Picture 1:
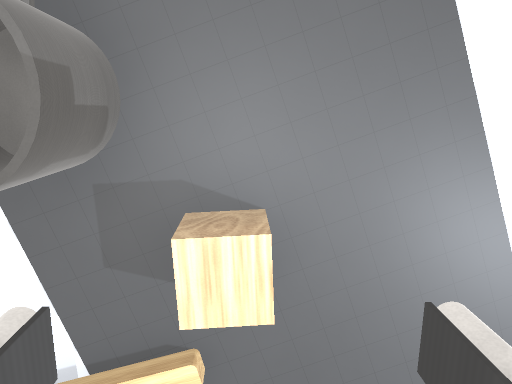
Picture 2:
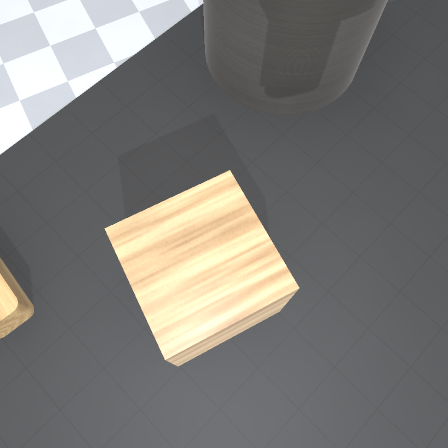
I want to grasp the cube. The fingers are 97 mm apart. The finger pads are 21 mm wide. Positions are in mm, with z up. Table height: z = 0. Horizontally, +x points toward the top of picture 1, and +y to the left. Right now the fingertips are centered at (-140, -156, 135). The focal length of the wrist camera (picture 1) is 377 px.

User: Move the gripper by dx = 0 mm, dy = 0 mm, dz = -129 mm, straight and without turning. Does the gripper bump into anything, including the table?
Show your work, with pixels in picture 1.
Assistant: Path of the gripper's tip: (240, 339) to (240, 212)
Height above the table: 135 mm to 6 mm
Nothing is in the way.
Answer: No.

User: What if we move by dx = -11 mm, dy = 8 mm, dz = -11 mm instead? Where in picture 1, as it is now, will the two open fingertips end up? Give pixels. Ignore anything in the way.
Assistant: (49, 353) and (374, 347)
